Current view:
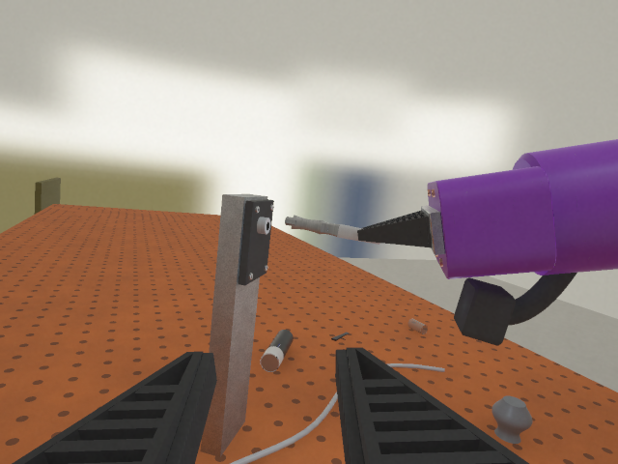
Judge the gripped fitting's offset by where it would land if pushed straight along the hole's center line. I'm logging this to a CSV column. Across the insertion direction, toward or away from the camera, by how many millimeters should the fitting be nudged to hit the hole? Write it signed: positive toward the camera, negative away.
6.1
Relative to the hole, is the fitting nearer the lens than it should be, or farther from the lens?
Farther
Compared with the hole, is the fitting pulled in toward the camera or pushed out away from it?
Pushed out
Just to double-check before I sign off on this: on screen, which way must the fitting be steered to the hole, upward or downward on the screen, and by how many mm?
Downward, 5.7 mm
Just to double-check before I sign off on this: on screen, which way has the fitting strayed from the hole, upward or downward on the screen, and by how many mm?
Upward, 5.7 mm
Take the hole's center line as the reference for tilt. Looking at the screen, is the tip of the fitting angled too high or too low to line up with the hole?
Too high
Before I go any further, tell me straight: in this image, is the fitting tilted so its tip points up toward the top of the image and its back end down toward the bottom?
Yes
